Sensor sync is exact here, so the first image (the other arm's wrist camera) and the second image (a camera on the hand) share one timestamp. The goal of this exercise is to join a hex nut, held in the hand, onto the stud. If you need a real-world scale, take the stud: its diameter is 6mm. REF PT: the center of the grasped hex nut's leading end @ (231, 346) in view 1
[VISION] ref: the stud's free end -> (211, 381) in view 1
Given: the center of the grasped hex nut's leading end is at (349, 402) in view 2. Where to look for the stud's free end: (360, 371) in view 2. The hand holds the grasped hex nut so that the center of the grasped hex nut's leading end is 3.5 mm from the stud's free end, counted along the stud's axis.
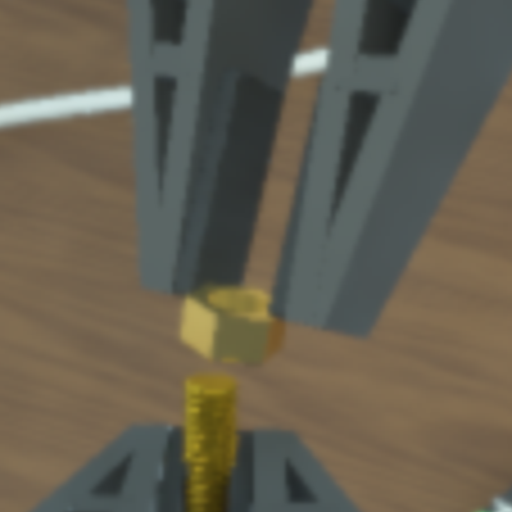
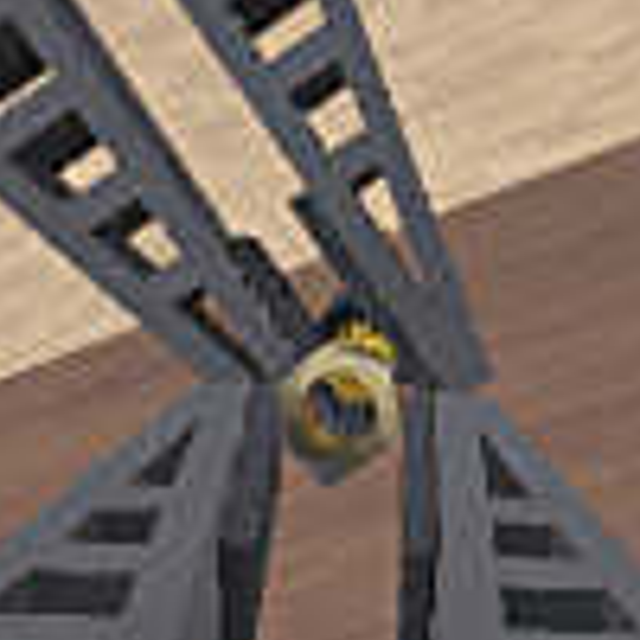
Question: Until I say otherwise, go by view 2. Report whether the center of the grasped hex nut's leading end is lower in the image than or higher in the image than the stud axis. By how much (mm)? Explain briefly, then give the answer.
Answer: Leading end at (349, 402), stud at (360, 371)
Gap along the axis ≈ 3.5 mm
Pushed straight on, it lands at (350, 397)
Its miss has a component of 26.1 px toward the bottom of the picture
Scale that way ≈ 11.24 px/mm
Offset = 26.1 / 11.24 = 2.3 mm
Answer: lower, 2.3 mm
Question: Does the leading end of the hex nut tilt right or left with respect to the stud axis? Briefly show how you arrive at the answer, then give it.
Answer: Leading end at (349, 402)
10 mm back along its center line: (328, 417)
If it were straight, that would be at (346, 417)
The difference has a component of 18.0 px left
At about 12.58 px/mm, that's 18.0 / 12.58 = 1.4 mm
Its back end leans asin(1.4 / 10) = 8° that way, so its leading end points right
Answer: right
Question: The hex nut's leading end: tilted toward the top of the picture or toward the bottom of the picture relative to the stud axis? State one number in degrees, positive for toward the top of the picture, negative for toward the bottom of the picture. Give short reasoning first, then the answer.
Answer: Leading end at (349, 402)
10 mm back along its center line: (328, 417)
If it were straight, that would be at (346, 417)
The difference has a component of 0.2 px toward the bottom of the picture
At about 12.46 px/mm, that's 0.2 / 12.46 = 0.0 mm
Its back end leans asin(0.0 / 10) = 0° that way
Answer: 0
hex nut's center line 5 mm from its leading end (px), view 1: (238, 302)
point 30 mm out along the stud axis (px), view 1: (216, 89)
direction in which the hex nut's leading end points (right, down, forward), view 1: [-0.15, 0.89, 0.42]
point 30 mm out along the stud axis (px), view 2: (351, 416)
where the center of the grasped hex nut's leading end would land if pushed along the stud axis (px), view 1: (230, 377)
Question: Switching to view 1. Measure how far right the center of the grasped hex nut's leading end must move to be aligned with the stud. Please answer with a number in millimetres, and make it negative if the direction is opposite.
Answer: -2.1
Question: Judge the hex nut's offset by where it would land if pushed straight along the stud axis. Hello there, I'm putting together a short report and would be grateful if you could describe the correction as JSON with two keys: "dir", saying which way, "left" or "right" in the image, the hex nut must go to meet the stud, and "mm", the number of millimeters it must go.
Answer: {"dir": "left", "mm": 2.1}
